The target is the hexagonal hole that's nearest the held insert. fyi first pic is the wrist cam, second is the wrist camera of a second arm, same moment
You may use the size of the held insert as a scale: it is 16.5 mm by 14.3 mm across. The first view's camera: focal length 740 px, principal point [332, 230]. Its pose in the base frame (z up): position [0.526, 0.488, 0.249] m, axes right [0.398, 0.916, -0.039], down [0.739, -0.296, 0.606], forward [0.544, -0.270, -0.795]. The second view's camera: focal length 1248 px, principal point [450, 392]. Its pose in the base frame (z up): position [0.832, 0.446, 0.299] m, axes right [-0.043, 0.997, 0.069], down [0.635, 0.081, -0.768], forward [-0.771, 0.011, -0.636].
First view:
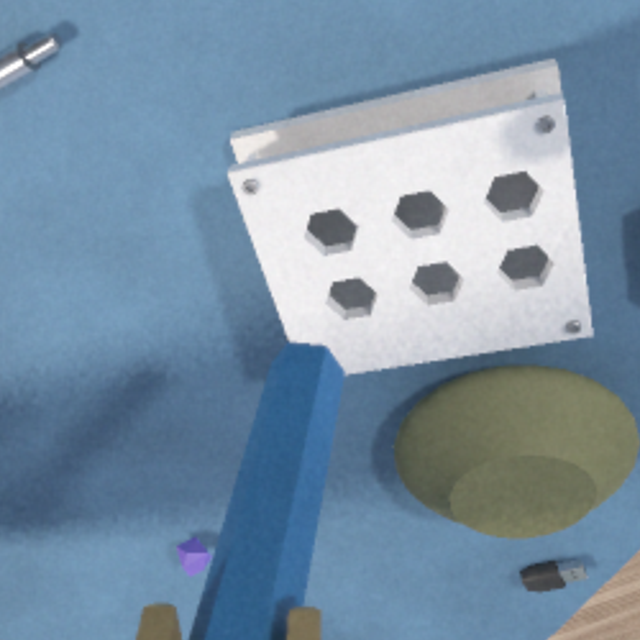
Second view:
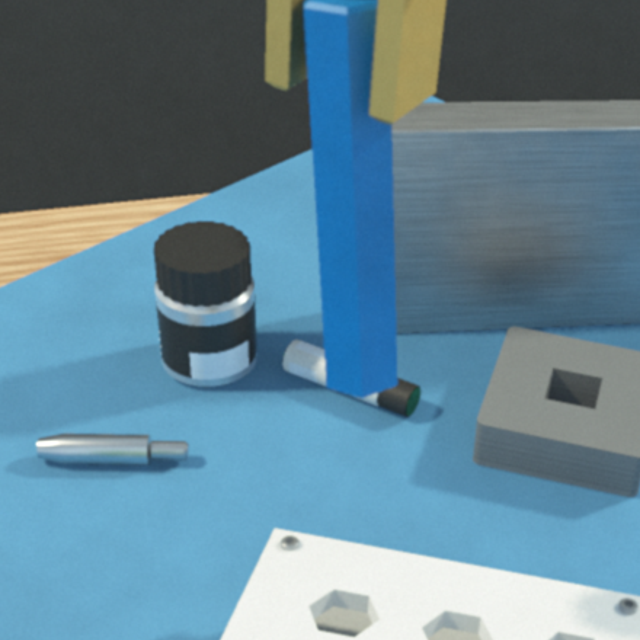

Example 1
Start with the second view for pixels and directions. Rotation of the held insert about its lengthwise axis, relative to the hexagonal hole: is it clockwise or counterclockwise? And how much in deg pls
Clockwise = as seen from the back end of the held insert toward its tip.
Clockwise, 16°
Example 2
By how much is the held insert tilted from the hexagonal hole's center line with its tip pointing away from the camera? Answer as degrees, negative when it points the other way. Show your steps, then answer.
Tip at [361, 378]
50 mm back along its center line: [352, 148]
If it were straight, that would be at [377, 146]
The difference has a component of 2.9 px toward the camera
At about 2.01 px/mm, that's 2.9 / 2.01 = 1.4 mm
Its back end leans asin(1.4 / 50) = 2° that way, so its tip points away from the camera
So: 2
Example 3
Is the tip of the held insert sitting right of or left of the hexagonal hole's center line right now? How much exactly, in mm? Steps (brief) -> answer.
Tip at [361, 378], hexagonal hole at [344, 612]
Gap along the axis ≈ 61.9 mm
Pushed straight in, it lands at [347, 606]
Its miss has a component of 2.6 px right
Scale that way ≈ 4.37 px/mm
Offset = 2.6 / 4.37 = 0.6 mm
So: Right, 0.6 mm
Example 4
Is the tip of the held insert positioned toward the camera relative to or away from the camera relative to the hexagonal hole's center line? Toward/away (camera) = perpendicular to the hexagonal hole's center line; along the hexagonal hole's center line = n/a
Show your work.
The second view: tip at [361, 378], hexagonal hole at [344, 612]
The first view: tip at [308, 365], hexagonal hole at [331, 232]
Let g be the gap along the axis, d the offset away from the second view's camera, and s the offset to the right in the second view
s ≈ 0.6 mm
In the second view it looks 47.2 mm out along the axis: 0.74 g + 0.67 d = 47.2
In the first view it looks 29.6 mm out along the axis: 0.51 g - 0.72 d - 0.48 s = 29.6
Solving: g = 61.8 mm, d = 2.2 mm
So: Away
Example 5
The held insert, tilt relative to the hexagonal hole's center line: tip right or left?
Right
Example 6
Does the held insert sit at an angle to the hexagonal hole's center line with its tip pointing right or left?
Right
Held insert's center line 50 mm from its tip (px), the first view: [257, 577]
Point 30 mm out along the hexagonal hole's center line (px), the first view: [322, 290]
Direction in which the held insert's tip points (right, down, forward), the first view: [0.14, -0.55, 0.82]
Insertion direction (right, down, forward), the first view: [0.07, -0.50, 0.86]
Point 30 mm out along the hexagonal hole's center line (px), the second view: [350, 508]
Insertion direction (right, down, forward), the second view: [-0.09, 0.84, 0.53]
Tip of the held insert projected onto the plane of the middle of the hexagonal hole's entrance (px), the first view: [330, 226]
